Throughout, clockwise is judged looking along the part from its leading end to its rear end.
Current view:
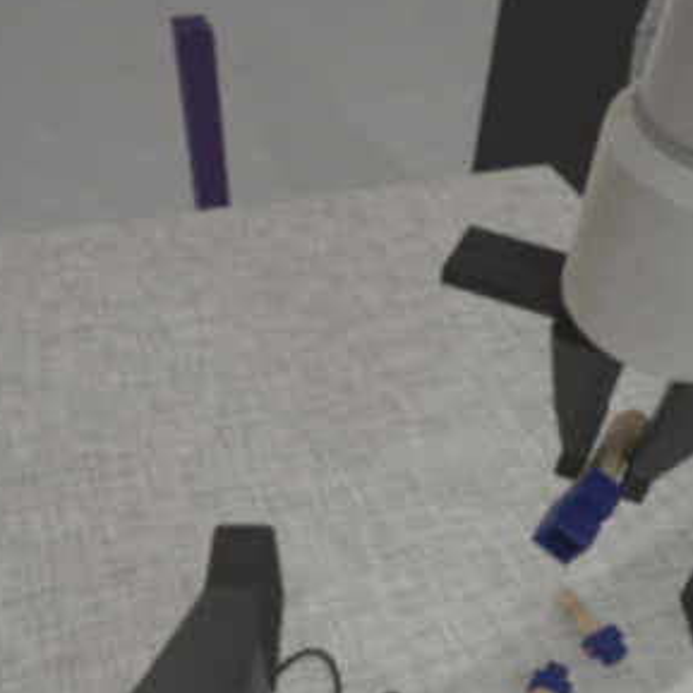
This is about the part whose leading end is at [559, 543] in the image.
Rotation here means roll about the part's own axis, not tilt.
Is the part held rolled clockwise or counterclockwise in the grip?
clockwise
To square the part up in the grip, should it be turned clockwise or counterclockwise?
counterclockwise
